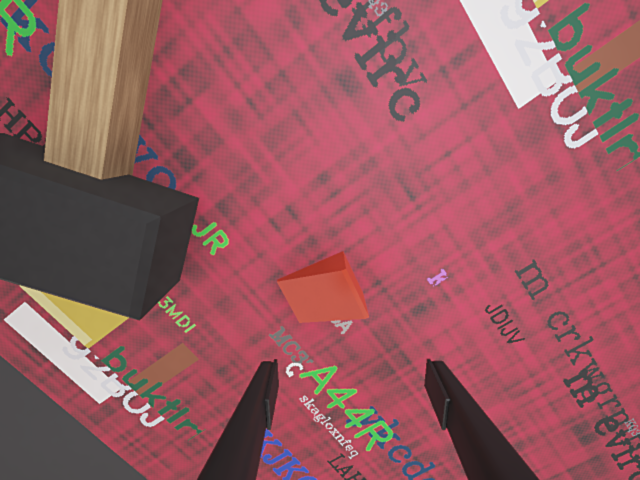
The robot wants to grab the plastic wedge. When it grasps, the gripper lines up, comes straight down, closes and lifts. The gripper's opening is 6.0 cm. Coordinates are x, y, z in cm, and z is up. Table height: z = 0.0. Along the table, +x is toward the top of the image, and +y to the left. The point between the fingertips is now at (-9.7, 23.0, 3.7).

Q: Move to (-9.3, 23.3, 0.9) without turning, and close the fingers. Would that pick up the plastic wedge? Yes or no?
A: No

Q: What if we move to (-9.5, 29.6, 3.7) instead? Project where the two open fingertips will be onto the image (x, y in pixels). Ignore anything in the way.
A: (117, 366) and (263, 366)

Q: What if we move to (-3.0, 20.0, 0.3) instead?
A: (348, 197) and (483, 195)

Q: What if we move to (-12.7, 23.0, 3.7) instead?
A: (280, 429) and (418, 429)

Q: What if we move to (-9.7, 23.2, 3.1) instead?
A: (276, 362) and (416, 362)
